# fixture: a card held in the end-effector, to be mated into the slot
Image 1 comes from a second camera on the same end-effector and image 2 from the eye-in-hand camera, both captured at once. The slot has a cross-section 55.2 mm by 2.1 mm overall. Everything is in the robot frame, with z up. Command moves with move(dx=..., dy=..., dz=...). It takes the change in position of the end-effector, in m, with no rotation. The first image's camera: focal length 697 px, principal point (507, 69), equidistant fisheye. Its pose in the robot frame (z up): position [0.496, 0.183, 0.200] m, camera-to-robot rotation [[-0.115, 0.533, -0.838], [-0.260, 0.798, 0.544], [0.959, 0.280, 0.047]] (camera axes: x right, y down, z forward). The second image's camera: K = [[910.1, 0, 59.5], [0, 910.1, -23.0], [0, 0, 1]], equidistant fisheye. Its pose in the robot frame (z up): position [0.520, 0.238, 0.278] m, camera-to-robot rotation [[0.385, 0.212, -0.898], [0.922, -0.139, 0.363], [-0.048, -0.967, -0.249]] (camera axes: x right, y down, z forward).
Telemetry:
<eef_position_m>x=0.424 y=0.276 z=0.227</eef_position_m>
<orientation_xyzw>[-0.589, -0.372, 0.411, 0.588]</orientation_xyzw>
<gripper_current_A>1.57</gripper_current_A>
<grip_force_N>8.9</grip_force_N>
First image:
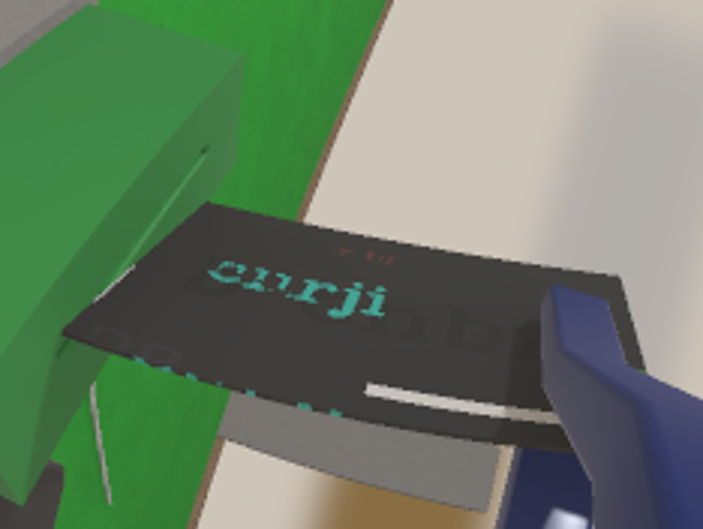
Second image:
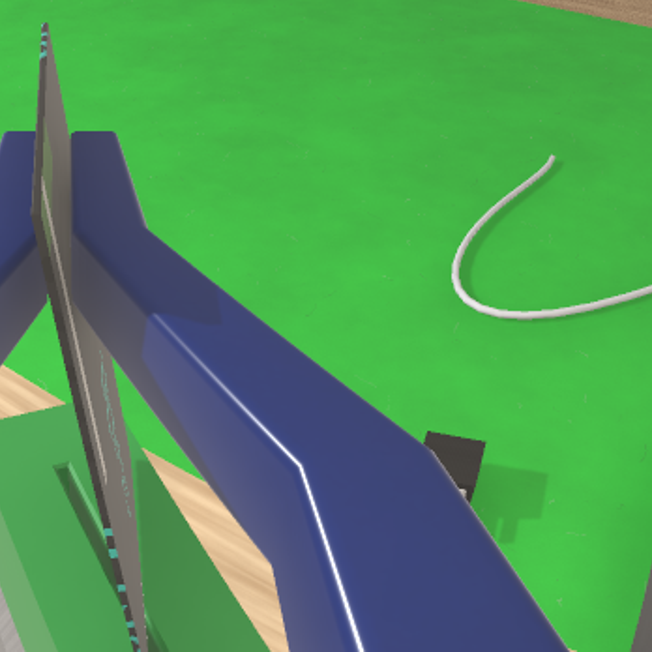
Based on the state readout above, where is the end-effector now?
x=0.424 y=0.276 z=0.227

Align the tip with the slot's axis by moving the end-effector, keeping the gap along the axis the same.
move(dx=-0.001, dy=-0.004, dz=0.000)
